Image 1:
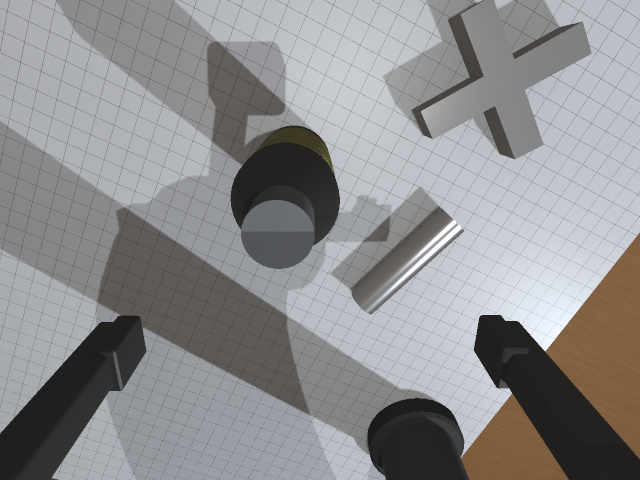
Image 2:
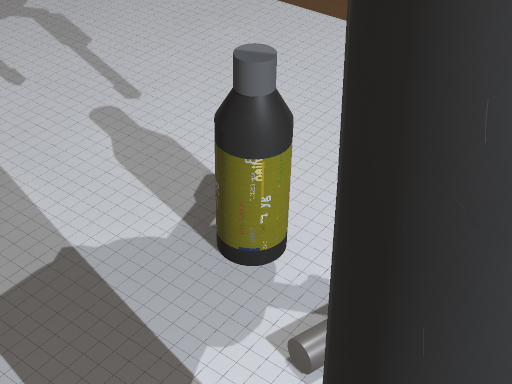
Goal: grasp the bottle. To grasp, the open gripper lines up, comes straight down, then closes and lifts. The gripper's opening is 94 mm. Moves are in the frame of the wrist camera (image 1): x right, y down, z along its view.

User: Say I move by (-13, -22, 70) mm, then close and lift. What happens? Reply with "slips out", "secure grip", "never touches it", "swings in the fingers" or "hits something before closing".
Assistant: slips out

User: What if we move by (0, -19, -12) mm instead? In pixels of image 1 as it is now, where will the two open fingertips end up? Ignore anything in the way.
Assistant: (122, 269) and (494, 269)

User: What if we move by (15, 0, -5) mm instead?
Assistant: (193, 338) and (539, 337)

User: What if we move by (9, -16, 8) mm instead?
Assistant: (183, 275) and (494, 275)

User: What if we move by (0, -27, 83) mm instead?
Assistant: (218, 238) and (410, 238)

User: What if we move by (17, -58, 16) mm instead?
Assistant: (217, 140) and (508, 142)

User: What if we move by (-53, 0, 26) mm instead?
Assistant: (22, 316) and (294, 316)

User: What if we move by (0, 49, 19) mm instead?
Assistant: (169, 468) and (453, 466)

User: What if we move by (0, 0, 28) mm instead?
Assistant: (179, 315) and (445, 314)
